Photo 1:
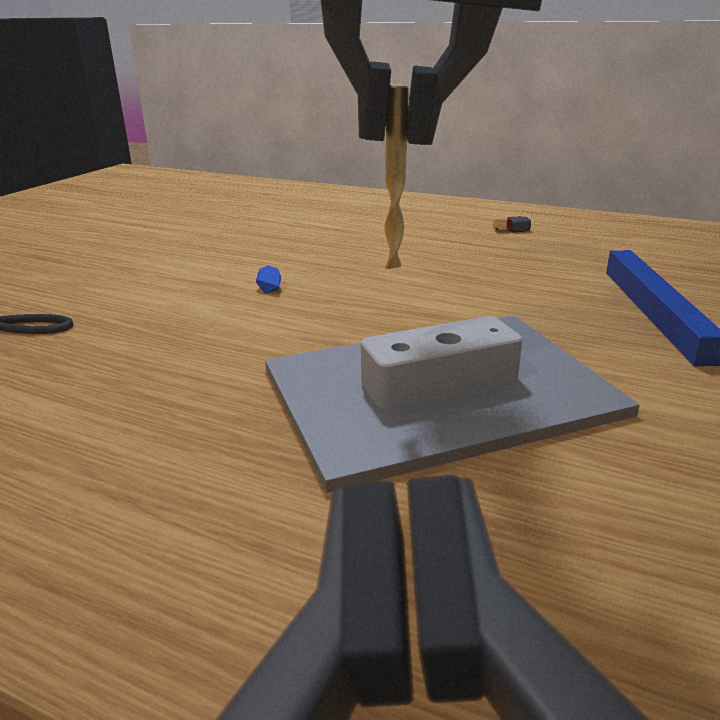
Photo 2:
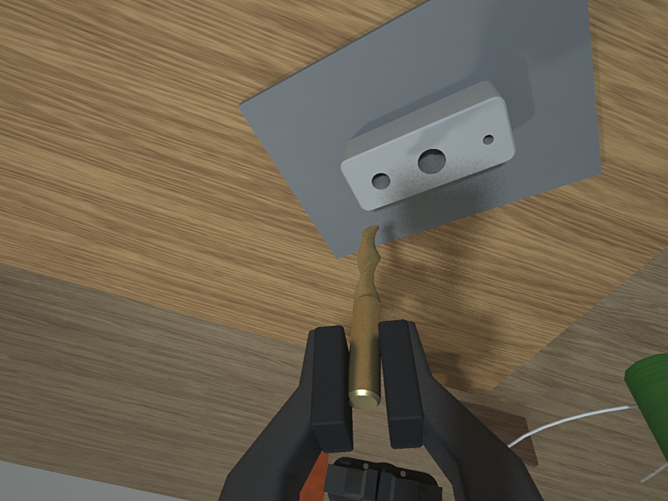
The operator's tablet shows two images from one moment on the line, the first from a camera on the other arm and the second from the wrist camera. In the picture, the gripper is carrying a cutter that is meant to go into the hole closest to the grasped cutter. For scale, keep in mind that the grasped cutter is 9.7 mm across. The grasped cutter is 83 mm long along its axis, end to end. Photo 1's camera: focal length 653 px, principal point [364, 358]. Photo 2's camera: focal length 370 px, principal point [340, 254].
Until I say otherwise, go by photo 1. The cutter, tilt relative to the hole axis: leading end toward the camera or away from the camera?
Toward

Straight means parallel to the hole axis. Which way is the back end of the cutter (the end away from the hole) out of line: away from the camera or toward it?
Away from the camera

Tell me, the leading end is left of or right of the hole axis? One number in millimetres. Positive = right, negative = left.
-4.1
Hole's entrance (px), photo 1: [400, 347]
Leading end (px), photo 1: [393, 266]
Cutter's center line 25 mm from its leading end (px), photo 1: [394, 216]
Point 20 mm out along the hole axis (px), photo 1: [401, 312]
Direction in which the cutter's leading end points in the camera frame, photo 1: [0.00, 0.90, 0.43]
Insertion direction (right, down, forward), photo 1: [0.01, 0.88, 0.47]
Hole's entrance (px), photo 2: [380, 181]
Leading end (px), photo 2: [370, 230]
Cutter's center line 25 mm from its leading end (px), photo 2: [368, 266]
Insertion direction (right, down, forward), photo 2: [0.10, -0.65, 0.76]
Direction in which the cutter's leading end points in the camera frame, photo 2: [0.09, -0.61, 0.78]
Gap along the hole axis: 44.6 mm
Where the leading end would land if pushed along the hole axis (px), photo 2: [373, 181]
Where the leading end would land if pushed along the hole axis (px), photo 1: [392, 347]
